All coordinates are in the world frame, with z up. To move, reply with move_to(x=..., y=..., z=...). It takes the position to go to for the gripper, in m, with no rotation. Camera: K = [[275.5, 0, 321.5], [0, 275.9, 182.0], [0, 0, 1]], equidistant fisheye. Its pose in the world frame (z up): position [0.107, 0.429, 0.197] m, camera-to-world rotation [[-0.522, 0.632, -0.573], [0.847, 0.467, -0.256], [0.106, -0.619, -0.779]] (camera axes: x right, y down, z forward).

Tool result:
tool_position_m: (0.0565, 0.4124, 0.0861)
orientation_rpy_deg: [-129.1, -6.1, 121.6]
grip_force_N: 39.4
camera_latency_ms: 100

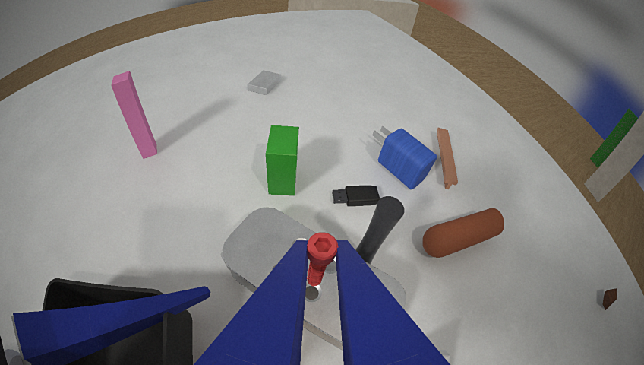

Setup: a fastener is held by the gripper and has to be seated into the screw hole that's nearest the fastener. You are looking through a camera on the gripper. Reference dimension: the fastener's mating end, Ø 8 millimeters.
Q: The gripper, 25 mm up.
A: move_to(x=0.0565, y=0.4124, z=0.1111)

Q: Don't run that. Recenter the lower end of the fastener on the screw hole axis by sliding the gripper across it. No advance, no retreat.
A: move_to(x=0.0563, y=0.4127, z=0.0861)

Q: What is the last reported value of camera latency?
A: 100 ms
